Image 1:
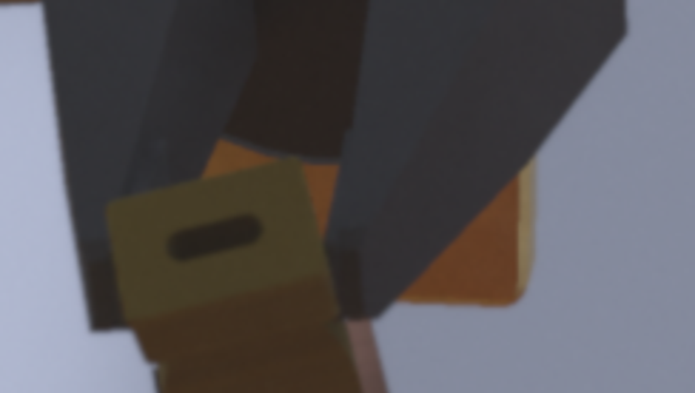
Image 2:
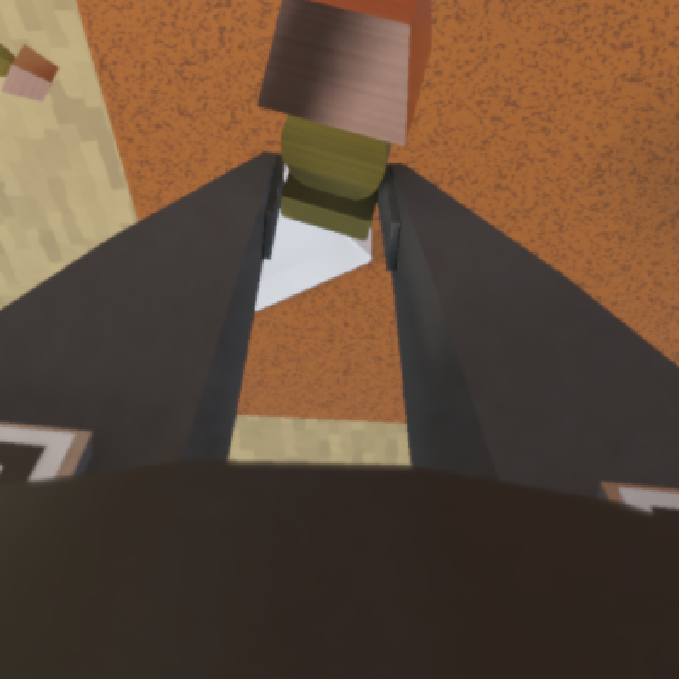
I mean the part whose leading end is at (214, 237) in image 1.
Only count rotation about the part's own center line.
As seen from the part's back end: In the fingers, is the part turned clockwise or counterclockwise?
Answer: clockwise
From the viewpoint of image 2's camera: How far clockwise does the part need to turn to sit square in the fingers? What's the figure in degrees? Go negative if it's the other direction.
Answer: -13
